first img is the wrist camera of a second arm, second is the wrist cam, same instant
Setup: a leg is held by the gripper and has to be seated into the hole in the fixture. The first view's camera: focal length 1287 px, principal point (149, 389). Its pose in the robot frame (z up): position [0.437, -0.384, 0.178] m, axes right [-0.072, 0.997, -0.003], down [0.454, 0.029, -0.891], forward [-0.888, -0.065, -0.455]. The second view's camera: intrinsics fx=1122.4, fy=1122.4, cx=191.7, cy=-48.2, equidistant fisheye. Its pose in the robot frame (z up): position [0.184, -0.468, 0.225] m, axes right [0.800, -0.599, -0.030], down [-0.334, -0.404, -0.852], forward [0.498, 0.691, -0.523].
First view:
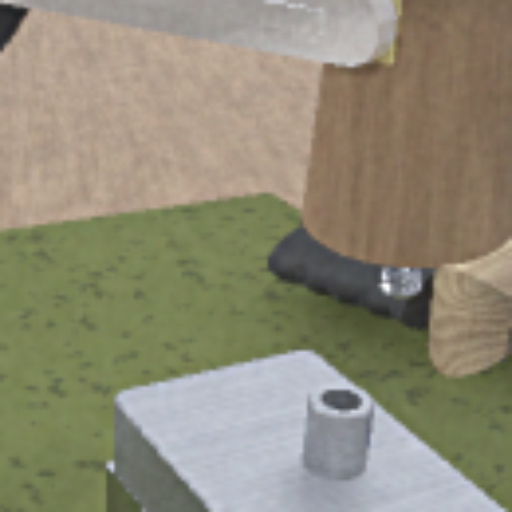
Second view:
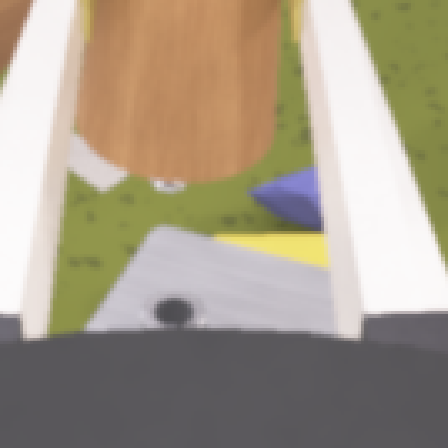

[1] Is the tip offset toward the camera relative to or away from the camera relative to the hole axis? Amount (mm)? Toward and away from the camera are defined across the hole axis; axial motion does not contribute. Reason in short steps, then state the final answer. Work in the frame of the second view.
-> The second view: tip at (168, 180), hole at (173, 311)
The first view: tip at (400, 288), hole at (341, 399)
Let g be the gap along the axis, d the offset away from the second view's camera, and s the offset to the right in the second view
s ≈ -0.5 mm
In the second view it looks 20.8 mm out along the axis: 0.7 g + 0.72 d = 20.8
In the first view it looks 17.8 mm out along the axis: 0.86 g - 0.24 d - 0.45 s = 17.8
Solving: g = 22.4 mm, d = 7.1 mm
Final answer: away, 7.1 mm
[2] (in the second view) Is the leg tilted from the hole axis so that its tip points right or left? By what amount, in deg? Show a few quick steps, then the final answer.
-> Tip at (168, 180)
30 mm back along its center line: (185, 19)
If it were straight, that would be at (166, 18)
The difference has a component of 19.6 px right
At about 6.96 px/mm, that's 19.6 / 6.96 = 2.8 mm
Its tail end leans asin(2.8 / 30) = 5° that way, so its tip points left
Final answer: left, 5 degrees
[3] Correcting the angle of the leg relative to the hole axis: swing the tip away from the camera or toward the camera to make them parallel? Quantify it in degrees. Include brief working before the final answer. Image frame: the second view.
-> Tip at (168, 180)
30 mm back along its center line: (185, 19)
If it were straight, that would be at (166, 18)
The difference has a component of 0.4 px toward the camera
At about 3.57 px/mm, that's 0.4 / 3.57 = 0.1 mm
Its tail end leans asin(0.1 / 30) = 0° that way
Final answer: 0 degrees
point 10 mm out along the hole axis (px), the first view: (348, 345)
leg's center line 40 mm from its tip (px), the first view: (424, 28)
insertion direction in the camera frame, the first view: [-0.03, 0.86, 0.51]
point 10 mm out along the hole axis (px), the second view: (172, 268)
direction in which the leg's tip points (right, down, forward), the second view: [-0.09, 0.88, 0.46]
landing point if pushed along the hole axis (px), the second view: (170, 281)
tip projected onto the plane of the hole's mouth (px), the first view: (382, 414)
